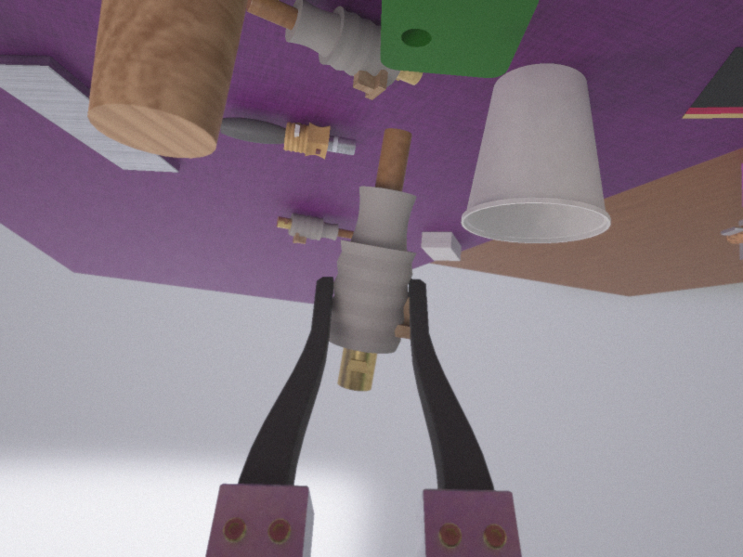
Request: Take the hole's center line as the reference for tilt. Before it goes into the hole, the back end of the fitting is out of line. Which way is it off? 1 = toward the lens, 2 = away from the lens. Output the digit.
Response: 2
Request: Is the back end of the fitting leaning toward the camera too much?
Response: No
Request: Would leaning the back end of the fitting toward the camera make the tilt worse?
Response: No
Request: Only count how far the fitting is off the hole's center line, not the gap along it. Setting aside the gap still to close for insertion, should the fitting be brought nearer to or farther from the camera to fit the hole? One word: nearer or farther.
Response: nearer
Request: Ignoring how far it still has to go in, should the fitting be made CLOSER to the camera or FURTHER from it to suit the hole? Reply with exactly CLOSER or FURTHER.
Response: CLOSER
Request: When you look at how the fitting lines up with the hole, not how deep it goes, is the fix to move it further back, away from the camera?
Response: No
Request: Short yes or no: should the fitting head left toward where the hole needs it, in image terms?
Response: No
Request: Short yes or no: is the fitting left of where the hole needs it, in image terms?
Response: Yes
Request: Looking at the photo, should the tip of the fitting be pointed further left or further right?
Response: It should be pointed further left.
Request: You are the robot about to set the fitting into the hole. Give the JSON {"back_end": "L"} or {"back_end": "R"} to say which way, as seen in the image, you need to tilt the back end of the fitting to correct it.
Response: {"back_end": "R"}
